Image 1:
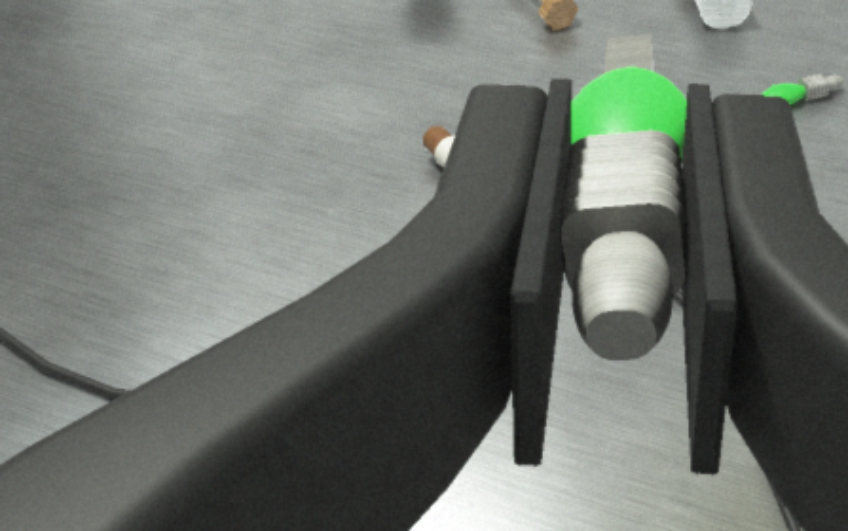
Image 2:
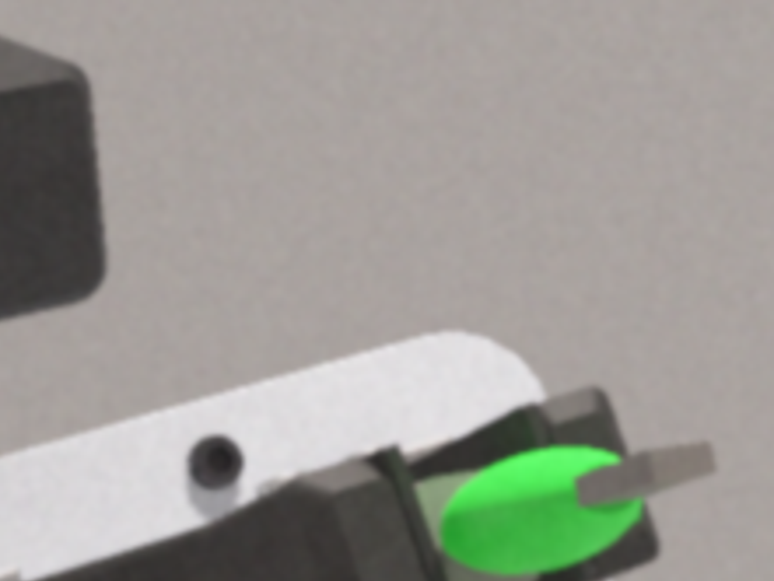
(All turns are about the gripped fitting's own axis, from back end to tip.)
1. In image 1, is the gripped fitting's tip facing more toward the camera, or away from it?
Away

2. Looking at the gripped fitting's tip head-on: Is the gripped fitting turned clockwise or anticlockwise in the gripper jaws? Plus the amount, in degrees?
8.3° clockwise
